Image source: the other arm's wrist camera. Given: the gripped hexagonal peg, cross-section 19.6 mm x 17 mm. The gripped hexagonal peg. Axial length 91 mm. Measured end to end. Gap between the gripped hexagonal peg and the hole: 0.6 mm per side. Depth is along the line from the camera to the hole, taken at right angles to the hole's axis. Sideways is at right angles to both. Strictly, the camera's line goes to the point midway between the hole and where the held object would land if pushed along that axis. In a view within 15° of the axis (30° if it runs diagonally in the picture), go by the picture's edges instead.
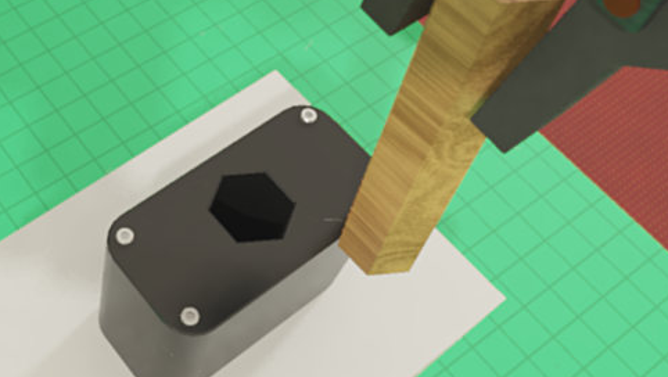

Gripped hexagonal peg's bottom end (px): (378, 241)
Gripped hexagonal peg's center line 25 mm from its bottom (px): (405, 186)
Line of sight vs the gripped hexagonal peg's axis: 32°
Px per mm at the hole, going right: 4.2
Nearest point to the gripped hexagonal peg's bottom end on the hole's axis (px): (252, 203)
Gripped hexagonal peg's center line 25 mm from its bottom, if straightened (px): (414, 191)
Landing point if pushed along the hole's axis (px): (377, 243)
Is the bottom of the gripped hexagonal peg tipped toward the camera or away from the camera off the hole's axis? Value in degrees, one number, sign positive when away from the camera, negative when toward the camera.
0
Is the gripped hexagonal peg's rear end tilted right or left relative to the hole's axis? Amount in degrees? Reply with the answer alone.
Left, 5°
